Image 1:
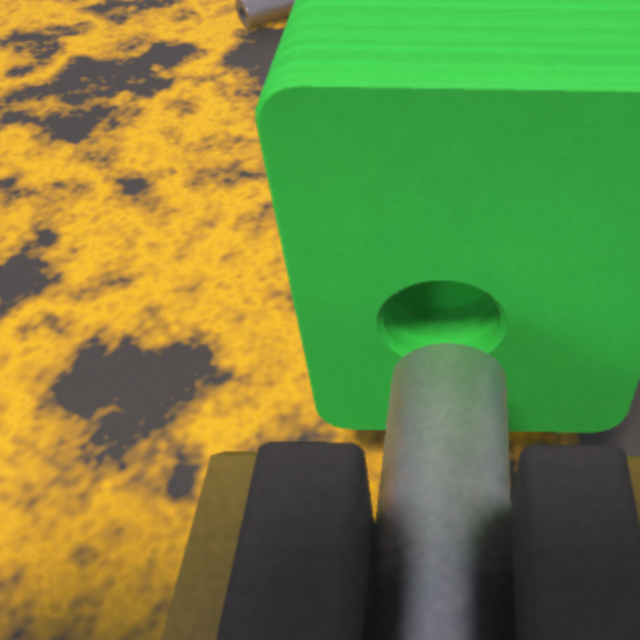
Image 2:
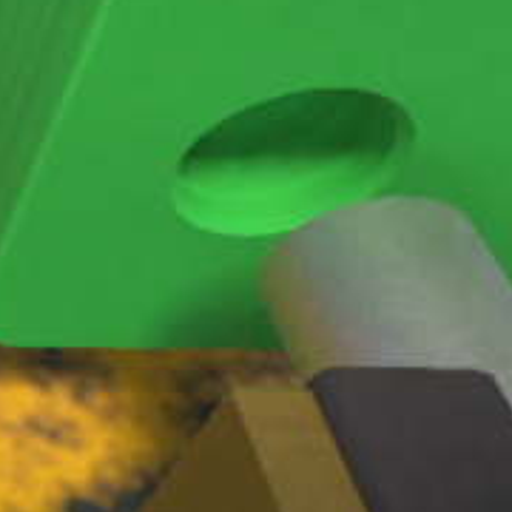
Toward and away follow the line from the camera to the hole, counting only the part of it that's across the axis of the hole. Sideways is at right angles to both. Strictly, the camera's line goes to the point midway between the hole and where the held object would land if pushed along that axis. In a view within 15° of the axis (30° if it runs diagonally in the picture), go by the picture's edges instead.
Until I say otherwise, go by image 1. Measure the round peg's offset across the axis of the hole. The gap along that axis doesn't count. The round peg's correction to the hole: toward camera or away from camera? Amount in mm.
Away from camera, 0.8 mm.
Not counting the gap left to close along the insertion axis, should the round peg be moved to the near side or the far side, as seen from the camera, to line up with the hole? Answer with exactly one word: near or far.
far
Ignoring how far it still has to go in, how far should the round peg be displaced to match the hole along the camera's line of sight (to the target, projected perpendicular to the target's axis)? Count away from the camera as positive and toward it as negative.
+0.8 mm
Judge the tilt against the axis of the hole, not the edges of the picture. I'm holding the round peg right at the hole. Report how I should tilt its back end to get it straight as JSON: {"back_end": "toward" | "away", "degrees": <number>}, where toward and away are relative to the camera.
{"back_end": "away", "degrees": 3}
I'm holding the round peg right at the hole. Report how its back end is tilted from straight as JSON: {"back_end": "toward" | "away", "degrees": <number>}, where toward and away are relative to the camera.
{"back_end": "toward", "degrees": 3}
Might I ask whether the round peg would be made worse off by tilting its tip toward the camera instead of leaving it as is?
No
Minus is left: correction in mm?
-1.1 mm
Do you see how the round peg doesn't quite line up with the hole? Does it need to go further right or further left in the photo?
It needs to go further left.
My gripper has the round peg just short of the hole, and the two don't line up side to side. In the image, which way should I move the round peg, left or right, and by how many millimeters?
Left, 1.1 mm
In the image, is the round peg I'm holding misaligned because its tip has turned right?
Yes
